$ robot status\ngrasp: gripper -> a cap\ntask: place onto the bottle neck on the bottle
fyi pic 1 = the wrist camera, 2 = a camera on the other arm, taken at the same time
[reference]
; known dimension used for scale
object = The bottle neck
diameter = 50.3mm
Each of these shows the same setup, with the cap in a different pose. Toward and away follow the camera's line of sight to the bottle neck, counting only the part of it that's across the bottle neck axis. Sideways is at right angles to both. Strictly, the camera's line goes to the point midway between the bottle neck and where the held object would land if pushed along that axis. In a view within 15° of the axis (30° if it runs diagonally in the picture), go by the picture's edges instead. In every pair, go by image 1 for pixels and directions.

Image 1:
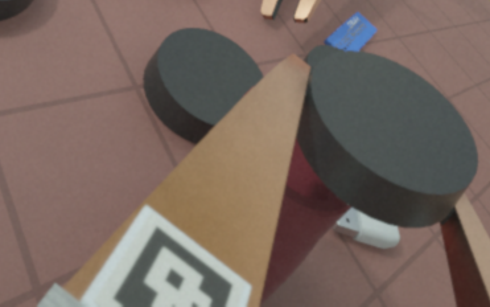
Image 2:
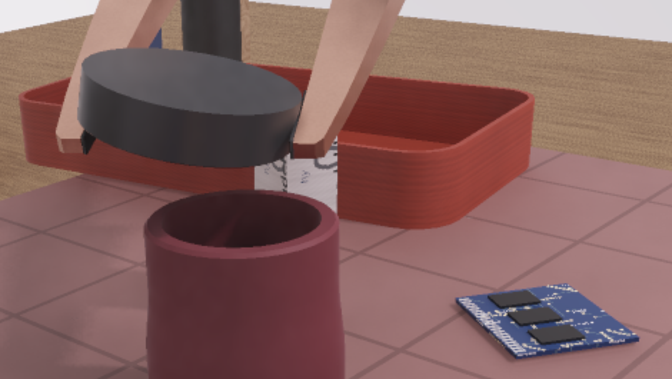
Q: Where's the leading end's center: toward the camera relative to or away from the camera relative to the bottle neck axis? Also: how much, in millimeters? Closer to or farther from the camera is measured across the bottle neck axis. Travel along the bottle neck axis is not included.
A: Toward, 2.9 mm
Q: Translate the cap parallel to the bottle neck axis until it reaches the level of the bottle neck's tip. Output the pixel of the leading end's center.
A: (336, 185)

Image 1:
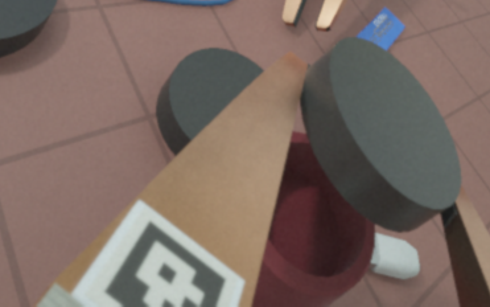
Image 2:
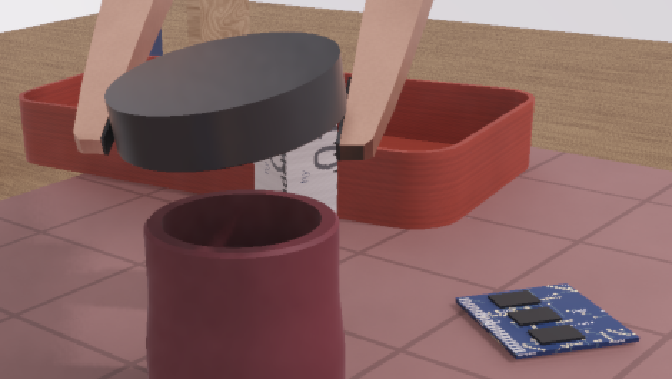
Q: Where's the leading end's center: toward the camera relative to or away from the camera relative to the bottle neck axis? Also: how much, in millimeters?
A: Away, 7.6 mm
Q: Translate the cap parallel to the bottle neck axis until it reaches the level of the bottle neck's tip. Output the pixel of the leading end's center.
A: (320, 182)

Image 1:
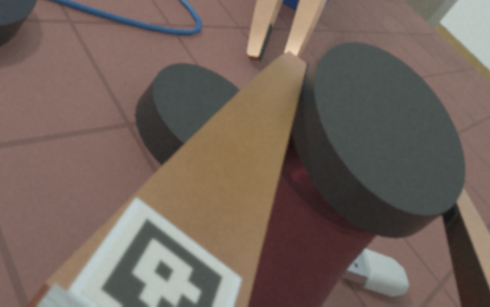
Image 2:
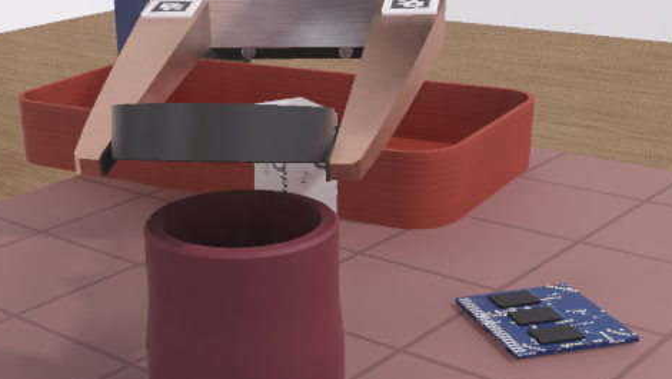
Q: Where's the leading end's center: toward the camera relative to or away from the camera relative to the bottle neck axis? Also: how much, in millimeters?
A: Toward, 1.1 mm
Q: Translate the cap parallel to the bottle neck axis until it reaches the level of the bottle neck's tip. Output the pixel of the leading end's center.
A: (339, 176)

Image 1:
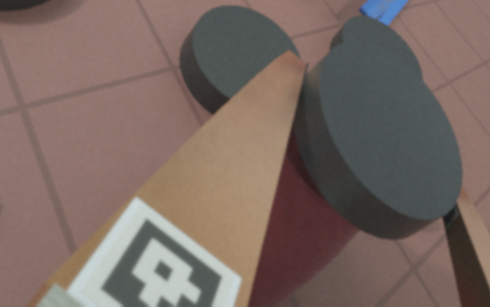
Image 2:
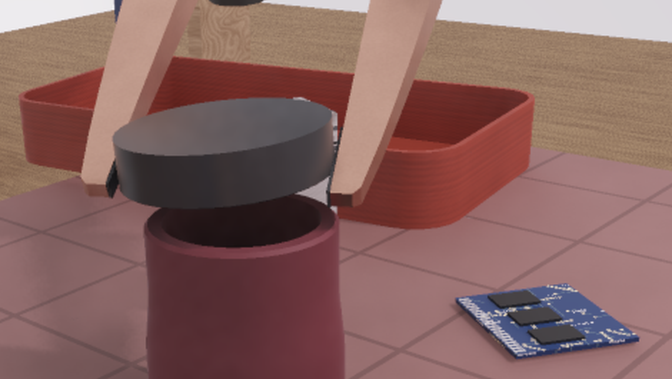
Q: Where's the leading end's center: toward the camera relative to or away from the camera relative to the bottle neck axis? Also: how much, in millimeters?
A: Toward, 3.9 mm
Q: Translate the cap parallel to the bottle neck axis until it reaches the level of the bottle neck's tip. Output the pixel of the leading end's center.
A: (348, 158)

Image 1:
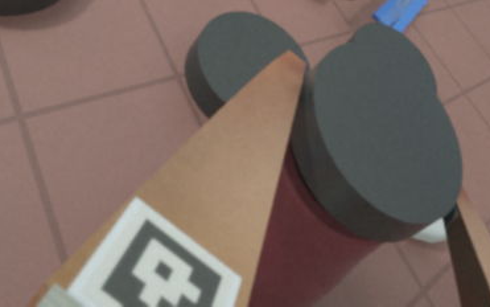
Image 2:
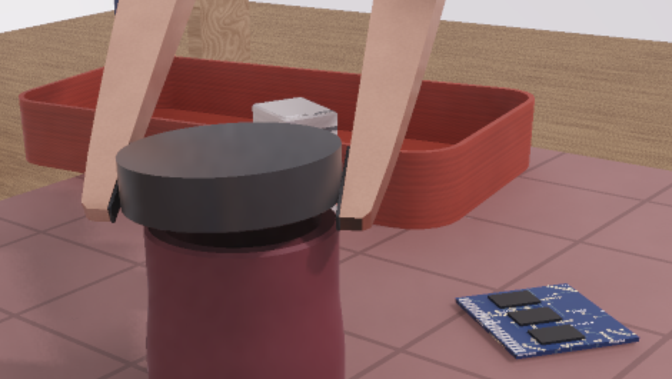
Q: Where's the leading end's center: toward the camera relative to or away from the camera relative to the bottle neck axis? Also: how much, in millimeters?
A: Away, 3.0 mm
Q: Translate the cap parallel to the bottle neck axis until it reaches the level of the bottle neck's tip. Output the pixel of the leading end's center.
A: (354, 153)
